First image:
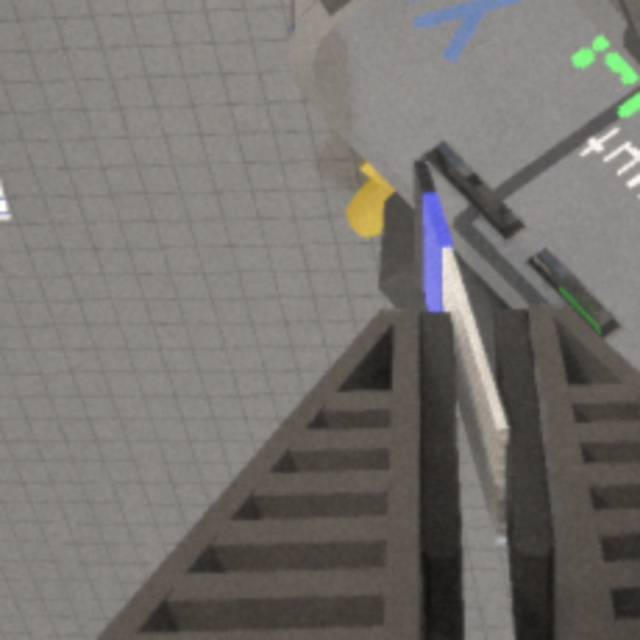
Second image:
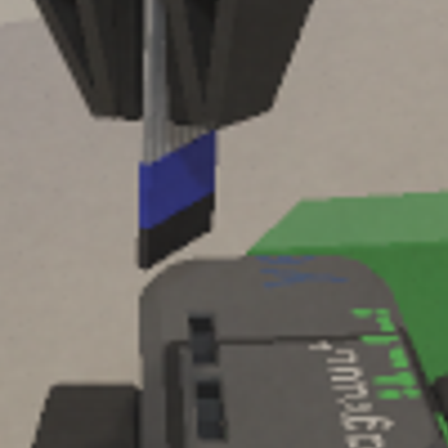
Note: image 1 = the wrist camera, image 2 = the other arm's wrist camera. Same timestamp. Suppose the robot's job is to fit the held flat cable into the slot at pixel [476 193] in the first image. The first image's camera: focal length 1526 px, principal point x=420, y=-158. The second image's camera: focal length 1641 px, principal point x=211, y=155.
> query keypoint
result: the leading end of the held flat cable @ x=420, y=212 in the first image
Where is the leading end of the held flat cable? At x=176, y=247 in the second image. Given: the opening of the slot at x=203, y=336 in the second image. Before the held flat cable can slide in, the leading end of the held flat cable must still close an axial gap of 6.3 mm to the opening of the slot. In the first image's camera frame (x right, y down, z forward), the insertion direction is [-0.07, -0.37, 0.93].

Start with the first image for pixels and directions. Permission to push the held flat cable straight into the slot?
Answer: No. Swing the held flat cable's back end 6° to the left and 5° nearer to the camera, pivoting on its tip. Roll it 37° anticlockwise, as seen from its back end. Shift the held flat cable 4.6 mm to the right and 3.6 mm further from the camera. Then guide it straight in.

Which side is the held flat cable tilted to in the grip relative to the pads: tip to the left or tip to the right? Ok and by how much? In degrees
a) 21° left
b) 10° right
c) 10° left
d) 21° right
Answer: c

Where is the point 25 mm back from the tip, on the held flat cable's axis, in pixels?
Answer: x=496, y=467

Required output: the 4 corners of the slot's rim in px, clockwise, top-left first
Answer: x=423, y=157, x=444, y=142, x=527, y=229, x=506, y=243

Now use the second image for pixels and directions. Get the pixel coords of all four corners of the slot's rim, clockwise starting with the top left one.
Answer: x=188, y=312, x=212, y=311, x=218, y=362, x=192, y=363

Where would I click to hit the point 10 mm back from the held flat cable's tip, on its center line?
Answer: x=179, y=144

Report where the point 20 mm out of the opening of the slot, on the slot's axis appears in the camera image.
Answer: x=199, y=114

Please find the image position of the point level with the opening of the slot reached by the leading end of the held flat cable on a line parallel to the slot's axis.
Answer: x=177, y=313

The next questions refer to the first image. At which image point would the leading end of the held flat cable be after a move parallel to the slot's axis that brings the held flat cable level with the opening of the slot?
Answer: x=415, y=166
